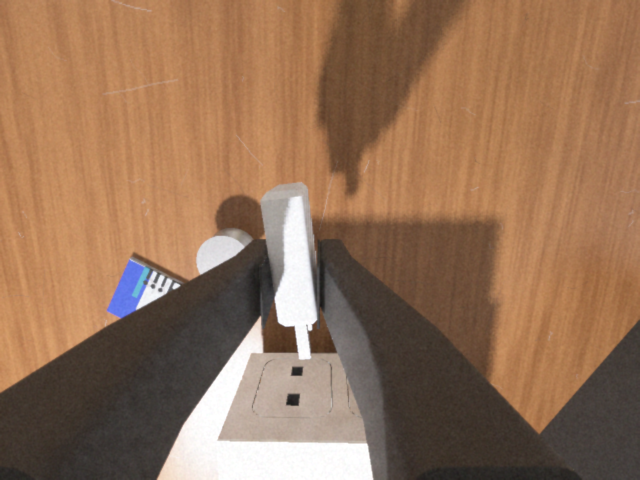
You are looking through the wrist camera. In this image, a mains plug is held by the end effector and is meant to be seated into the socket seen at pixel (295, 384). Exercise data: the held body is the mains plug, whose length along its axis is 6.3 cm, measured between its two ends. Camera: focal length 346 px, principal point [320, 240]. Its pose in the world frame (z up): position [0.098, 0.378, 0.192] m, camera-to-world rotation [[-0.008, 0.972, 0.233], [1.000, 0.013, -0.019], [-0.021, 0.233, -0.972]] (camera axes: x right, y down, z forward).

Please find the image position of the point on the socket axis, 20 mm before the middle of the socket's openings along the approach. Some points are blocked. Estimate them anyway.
[294, 348]
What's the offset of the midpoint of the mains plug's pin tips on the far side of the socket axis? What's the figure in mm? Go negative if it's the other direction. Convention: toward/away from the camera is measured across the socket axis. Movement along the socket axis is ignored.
-23
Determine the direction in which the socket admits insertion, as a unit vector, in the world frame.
[1.00, 0.01, 0.00]
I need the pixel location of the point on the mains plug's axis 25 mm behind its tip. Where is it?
[299, 283]
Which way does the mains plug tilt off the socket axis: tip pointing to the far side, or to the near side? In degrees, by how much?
near side, 1°
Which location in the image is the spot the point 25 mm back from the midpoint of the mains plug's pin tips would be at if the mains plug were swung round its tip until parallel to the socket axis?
[306, 283]
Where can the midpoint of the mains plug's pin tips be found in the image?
[306, 340]
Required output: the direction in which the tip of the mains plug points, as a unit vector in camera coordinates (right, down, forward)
[0.11, 0.97, 0.23]
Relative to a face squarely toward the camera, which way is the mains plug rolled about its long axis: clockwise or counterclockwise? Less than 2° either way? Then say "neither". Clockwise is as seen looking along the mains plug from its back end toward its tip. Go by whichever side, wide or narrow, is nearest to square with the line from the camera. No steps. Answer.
clockwise
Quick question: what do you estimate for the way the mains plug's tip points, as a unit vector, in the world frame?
[0.99, 0.12, 0.00]
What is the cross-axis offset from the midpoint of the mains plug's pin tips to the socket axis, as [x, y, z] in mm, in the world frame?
[0.1, -7.3, -22.0]
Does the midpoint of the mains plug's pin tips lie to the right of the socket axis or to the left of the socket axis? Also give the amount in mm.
right, 5 mm
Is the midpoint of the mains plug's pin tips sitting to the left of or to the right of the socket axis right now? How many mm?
right, 5 mm
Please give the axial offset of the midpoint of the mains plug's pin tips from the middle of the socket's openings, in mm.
37 mm
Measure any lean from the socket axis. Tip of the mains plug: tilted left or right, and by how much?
Right by 6°
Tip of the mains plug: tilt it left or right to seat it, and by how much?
Left by 6°
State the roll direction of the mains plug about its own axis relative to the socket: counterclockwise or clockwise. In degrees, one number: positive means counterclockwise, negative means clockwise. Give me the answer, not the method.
1
